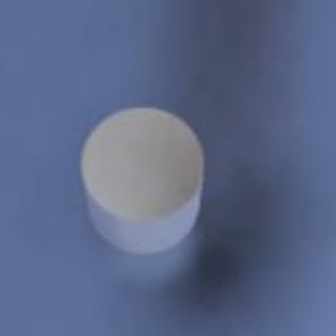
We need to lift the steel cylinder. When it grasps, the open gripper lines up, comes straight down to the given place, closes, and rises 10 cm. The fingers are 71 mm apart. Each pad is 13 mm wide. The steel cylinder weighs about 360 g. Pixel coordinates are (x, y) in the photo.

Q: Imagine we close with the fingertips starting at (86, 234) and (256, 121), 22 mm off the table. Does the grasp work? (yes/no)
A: yes
